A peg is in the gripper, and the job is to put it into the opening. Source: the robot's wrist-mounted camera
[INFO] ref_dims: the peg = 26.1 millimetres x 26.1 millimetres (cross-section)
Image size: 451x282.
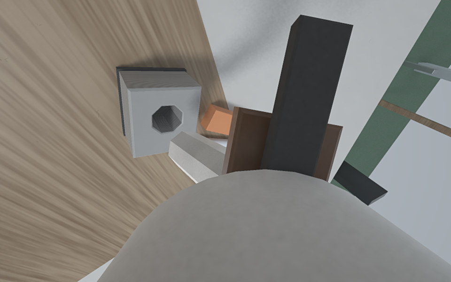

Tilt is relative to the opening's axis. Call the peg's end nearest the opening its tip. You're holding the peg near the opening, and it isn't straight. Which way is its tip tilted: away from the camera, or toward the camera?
away
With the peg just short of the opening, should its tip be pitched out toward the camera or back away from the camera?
Out toward the camera
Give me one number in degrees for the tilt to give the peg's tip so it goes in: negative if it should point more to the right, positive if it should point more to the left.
-10°
